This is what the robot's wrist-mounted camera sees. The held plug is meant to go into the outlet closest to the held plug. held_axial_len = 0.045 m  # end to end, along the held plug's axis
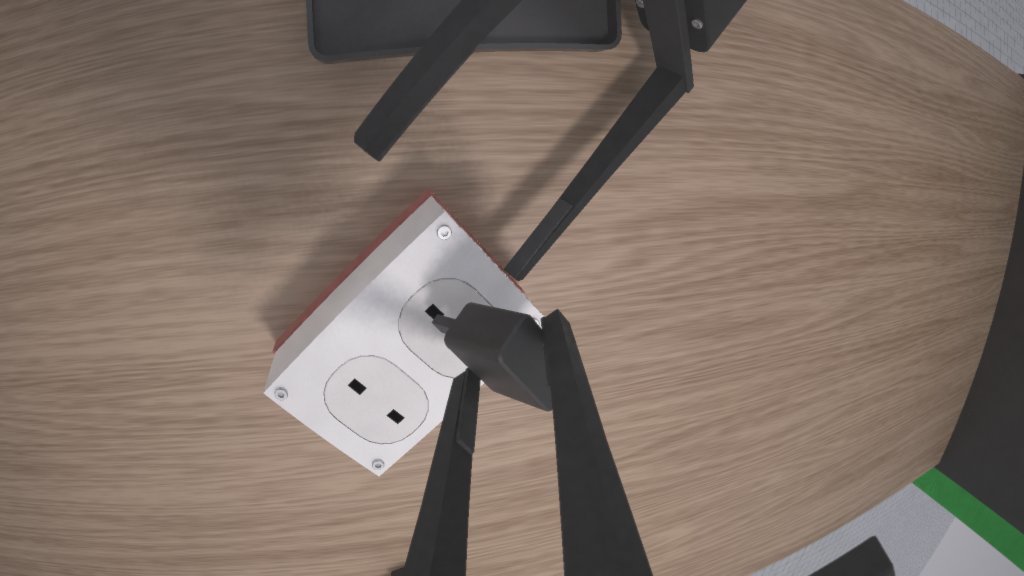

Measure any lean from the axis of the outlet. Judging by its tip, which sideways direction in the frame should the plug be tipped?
Right
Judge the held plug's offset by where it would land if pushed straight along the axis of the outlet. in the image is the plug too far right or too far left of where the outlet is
too far left
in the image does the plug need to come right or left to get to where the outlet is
right
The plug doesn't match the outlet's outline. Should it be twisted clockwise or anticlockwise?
anticlockwise
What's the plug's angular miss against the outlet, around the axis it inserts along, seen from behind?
2 degrees clockwise
